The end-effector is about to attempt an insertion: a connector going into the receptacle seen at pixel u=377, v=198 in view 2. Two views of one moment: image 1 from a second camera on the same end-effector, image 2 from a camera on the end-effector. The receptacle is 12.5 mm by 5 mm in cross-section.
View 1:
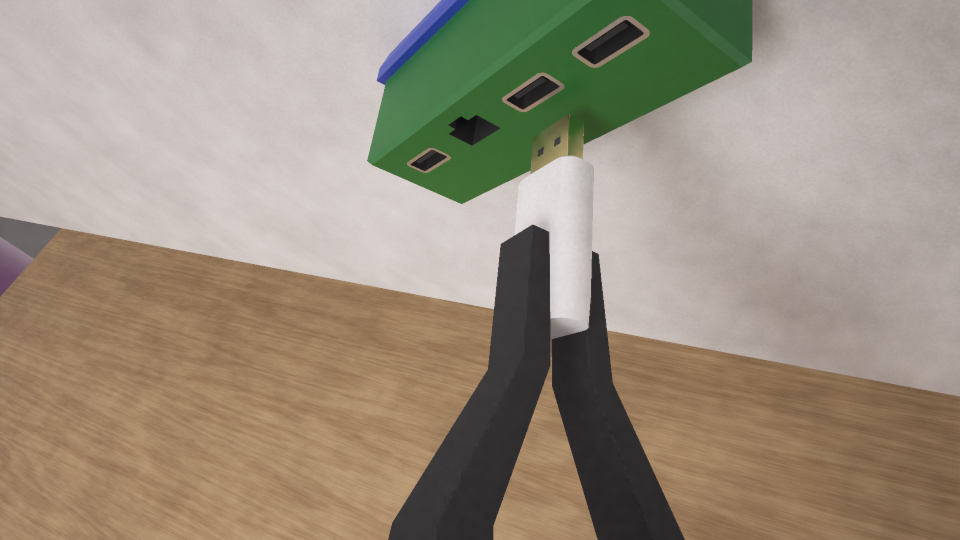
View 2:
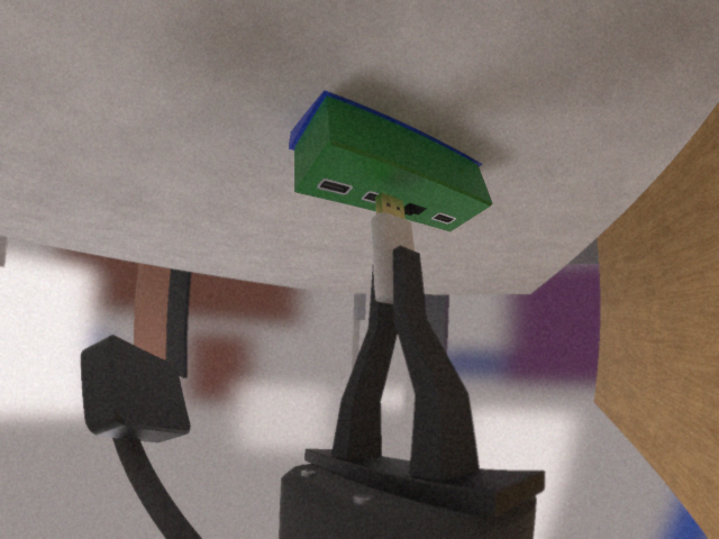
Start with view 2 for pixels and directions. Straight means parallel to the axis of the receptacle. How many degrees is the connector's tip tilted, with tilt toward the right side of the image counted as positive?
4°
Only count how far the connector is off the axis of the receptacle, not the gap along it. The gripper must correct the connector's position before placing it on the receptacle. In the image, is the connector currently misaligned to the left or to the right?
To the right
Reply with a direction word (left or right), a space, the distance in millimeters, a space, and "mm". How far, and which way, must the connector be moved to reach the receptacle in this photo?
left 5 mm
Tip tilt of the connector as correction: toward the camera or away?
As correction, the tip should be tilted 3° toward the camera.
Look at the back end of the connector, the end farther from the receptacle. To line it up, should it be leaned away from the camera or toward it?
Away
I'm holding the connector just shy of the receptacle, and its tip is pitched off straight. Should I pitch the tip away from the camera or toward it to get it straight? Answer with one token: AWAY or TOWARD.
TOWARD
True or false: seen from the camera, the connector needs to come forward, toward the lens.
False
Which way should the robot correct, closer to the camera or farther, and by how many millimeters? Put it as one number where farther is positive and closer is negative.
+6 mm
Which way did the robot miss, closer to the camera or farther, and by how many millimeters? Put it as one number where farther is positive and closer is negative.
-6 mm
